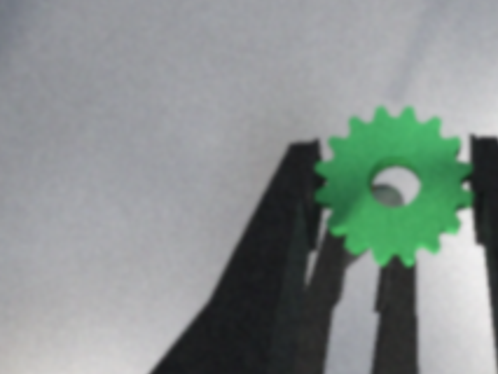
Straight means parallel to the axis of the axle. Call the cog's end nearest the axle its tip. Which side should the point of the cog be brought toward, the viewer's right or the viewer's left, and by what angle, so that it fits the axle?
The viewer's left, 11°
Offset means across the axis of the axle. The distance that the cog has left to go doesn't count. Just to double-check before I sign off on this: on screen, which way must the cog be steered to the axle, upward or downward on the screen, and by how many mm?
Downward, 1.1 mm
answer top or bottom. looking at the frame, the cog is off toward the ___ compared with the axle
top
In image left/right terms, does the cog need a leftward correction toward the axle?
Yes
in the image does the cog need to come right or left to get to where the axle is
left
